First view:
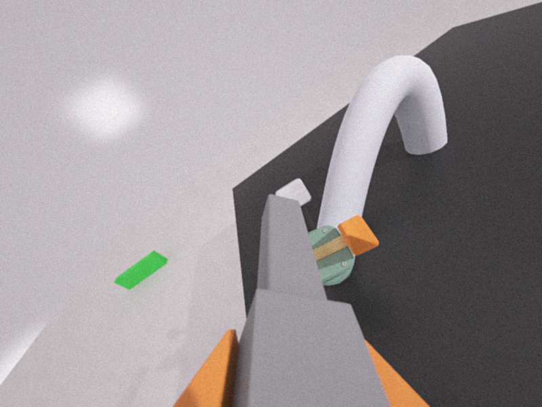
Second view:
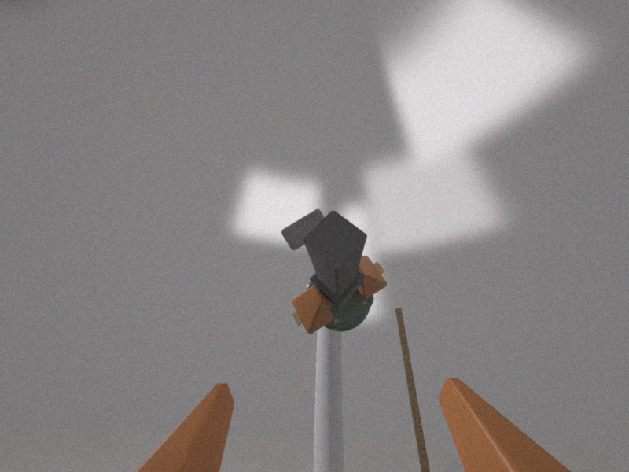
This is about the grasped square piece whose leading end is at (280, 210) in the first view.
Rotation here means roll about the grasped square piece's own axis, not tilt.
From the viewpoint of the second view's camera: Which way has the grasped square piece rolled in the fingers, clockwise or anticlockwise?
anticlockwise
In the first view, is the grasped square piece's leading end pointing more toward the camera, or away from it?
away
